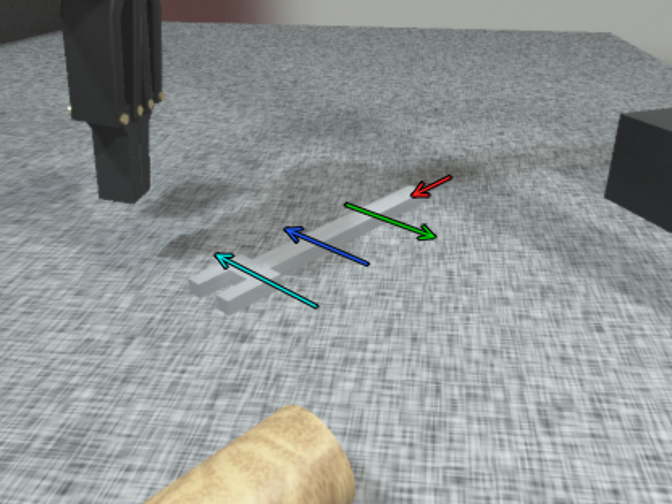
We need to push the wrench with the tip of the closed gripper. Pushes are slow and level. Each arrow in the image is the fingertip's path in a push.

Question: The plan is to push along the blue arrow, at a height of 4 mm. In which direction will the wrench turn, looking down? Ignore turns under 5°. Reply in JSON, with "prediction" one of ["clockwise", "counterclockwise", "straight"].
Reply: {"prediction": "clockwise"}
